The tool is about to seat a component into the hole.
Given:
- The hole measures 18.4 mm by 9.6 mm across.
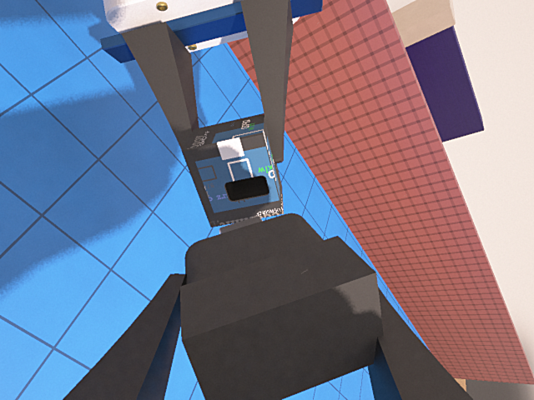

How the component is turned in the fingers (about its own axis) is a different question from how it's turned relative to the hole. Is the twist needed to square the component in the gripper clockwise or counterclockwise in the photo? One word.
clockwise

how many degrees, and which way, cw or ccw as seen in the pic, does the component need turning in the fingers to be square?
13° cw

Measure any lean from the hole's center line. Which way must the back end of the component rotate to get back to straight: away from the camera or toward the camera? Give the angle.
Away from the camera, 13°

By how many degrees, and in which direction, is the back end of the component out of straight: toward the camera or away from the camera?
13°, toward the camera

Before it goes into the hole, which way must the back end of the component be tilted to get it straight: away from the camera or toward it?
The back end must be tilted 13° away from the camera.

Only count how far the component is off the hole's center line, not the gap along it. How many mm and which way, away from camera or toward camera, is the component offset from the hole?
2.5 mm away from the camera.

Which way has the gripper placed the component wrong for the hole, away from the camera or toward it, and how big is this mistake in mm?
Away from the camera, 2.5 mm.

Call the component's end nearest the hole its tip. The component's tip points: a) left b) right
a

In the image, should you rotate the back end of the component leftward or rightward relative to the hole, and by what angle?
Leftward, 13°
